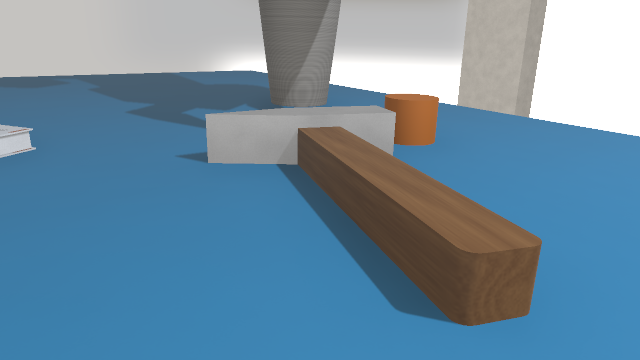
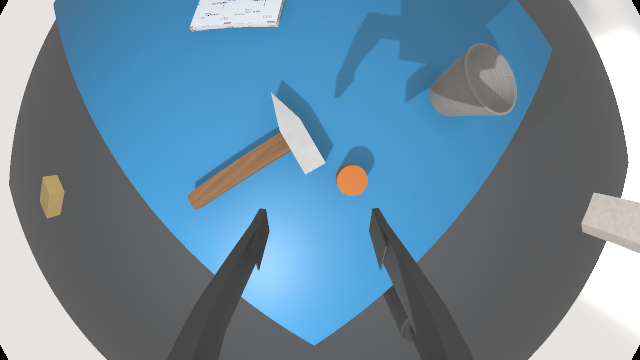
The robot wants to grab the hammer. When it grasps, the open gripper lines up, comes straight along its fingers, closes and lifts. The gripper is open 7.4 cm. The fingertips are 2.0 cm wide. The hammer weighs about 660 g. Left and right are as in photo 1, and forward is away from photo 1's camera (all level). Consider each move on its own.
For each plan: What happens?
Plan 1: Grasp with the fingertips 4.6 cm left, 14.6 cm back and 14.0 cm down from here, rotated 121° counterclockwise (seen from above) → It swings in the fingers, since they grip too far from its center of mass.
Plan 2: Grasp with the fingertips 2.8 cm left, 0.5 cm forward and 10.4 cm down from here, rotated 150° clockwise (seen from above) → The fingers miss it, and close on air.
